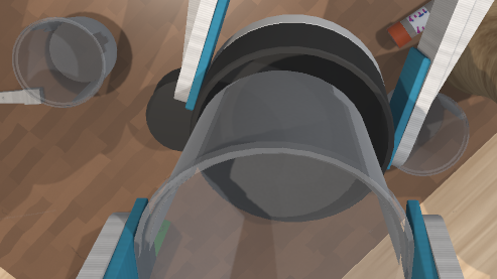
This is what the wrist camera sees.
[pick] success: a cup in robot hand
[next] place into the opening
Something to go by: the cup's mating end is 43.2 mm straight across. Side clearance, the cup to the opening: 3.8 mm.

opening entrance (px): [292, 141]
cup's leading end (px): [281, 148]
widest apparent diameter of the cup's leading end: 173 px
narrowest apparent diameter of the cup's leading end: 146 px
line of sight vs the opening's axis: 32°
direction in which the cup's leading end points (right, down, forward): [0.00, -0.43, 0.90]
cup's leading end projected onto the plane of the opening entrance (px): [282, 132]
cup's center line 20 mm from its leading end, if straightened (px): [277, 198]
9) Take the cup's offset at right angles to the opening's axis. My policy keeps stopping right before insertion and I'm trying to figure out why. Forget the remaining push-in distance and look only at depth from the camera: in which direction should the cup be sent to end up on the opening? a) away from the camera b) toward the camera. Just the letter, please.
a
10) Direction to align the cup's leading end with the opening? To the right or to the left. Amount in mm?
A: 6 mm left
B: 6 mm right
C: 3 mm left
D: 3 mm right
D
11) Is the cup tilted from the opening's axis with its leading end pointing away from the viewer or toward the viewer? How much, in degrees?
0°
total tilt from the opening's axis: 1°
